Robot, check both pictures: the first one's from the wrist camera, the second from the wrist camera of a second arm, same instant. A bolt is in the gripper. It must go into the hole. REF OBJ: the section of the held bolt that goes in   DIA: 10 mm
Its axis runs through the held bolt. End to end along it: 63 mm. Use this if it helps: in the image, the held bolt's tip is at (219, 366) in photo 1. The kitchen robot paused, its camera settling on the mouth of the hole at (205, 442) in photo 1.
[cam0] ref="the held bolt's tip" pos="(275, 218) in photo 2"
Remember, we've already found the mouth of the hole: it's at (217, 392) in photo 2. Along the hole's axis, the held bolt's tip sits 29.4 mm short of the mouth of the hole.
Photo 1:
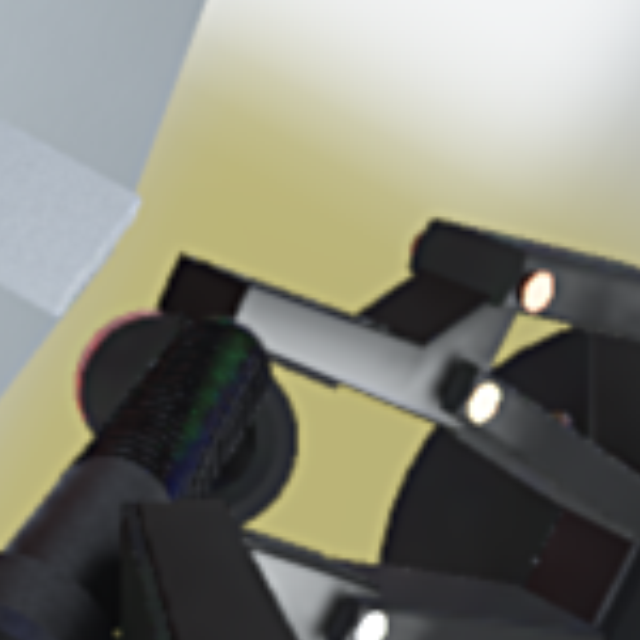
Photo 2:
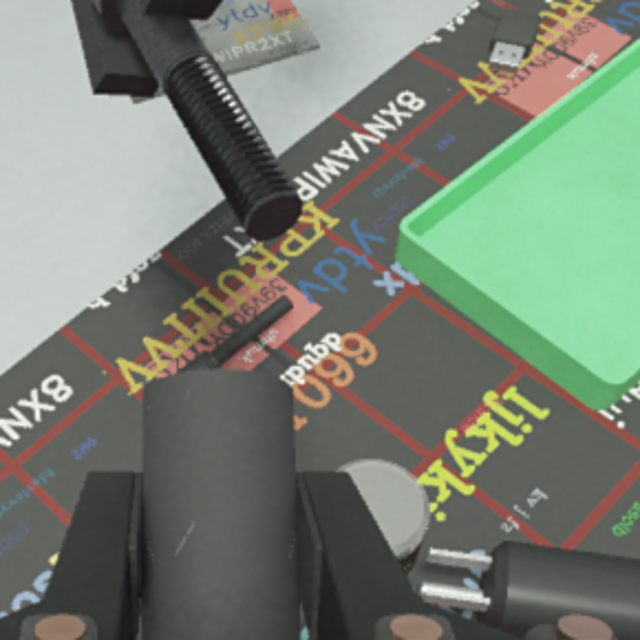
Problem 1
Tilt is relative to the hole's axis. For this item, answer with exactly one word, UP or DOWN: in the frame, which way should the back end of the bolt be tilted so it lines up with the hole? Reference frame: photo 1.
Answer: UP

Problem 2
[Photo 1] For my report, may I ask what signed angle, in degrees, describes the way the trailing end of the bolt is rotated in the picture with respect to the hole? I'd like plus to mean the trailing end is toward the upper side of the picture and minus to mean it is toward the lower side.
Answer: -14°

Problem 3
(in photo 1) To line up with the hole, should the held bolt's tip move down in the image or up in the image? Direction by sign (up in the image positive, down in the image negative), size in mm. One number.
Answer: -11.5

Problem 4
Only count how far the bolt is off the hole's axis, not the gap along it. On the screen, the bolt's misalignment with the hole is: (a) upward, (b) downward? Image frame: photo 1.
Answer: (a) upward

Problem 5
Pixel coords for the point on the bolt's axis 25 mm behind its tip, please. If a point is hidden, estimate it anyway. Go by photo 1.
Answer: (141, 475)

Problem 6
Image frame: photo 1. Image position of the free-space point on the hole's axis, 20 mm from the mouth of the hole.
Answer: (237, 474)

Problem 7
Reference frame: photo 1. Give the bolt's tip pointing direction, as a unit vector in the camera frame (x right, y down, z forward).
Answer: [0.36, -0.38, 0.86]

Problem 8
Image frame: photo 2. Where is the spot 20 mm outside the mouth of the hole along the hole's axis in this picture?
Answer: (216, 254)

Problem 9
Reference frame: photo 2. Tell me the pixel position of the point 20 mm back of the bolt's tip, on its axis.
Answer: (221, 129)

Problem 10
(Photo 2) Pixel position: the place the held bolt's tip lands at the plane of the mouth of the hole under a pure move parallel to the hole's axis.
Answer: (280, 409)

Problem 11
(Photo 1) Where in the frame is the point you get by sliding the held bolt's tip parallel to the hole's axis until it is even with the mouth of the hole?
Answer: (175, 333)
